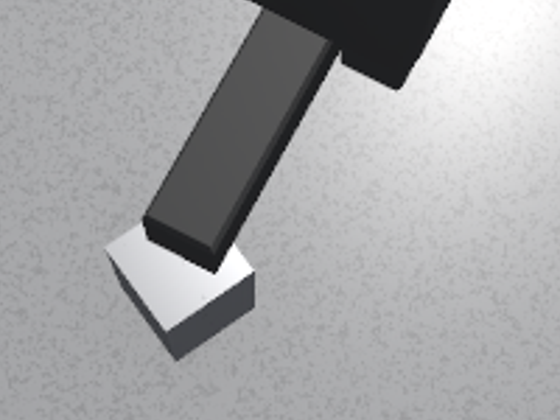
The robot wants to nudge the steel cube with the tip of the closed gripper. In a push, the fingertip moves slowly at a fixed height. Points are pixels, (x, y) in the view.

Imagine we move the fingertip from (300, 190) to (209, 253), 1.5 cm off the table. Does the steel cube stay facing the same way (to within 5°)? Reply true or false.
true
